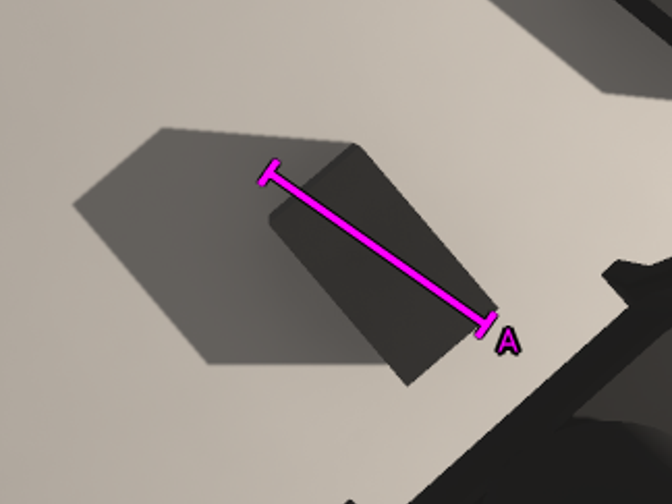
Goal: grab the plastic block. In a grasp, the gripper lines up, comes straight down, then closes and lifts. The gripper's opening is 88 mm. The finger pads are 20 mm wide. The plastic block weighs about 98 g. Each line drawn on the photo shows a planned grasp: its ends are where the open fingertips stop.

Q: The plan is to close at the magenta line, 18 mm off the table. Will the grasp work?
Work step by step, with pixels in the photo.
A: Open fingertips: (268, 172) and (486, 325)
Way in: clear.
The fingers overlap it by 23 mm from their tips.
Width at the pads: 73 mm
Once gripped, the pads press on it about 5° from head-on.
Weight: about 98 g
Center of mass: (379, 259), 5 mm horizontally from the middle of where it's gripped
The pads can hold that.
Answer: Yes.
